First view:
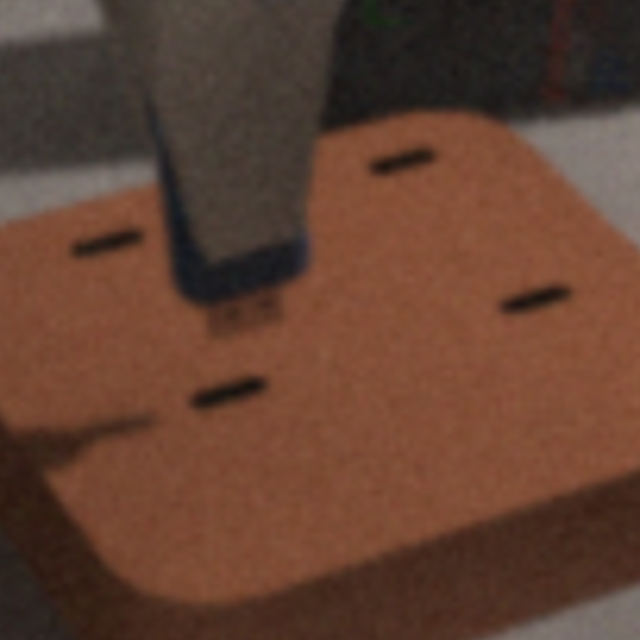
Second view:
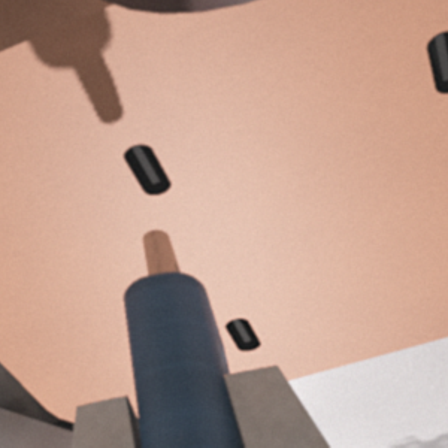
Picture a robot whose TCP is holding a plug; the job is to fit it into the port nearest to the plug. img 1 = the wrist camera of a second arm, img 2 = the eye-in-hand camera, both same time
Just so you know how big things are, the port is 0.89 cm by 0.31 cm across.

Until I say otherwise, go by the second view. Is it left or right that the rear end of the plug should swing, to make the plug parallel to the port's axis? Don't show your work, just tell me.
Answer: Right

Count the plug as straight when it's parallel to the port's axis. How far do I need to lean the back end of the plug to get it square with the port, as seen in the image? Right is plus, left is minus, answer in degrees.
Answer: 5°

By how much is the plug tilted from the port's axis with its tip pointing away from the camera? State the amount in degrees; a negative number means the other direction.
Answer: +7

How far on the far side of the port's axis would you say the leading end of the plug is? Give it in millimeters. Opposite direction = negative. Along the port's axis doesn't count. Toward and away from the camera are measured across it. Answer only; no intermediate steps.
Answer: +1.5

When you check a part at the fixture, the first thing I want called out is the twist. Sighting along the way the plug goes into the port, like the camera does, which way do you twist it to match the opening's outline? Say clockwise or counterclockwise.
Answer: counterclockwise

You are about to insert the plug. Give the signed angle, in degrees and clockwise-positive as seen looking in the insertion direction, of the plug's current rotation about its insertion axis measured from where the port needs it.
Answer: +7°
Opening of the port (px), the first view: (229, 393)
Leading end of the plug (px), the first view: (246, 325)
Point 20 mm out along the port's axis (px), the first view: (229, 232)
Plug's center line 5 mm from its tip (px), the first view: (243, 288)
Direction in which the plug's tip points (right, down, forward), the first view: [0.03, 0.66, 0.75]
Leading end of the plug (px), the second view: (162, 256)
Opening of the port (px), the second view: (147, 170)
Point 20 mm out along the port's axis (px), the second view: (203, 353)
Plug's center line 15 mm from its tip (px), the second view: (188, 403)
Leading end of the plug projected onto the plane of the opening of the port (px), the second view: (140, 182)
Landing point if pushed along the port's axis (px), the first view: (246, 396)

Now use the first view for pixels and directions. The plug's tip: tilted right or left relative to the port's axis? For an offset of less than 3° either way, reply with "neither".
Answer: Right

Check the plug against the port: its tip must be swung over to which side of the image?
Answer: Left
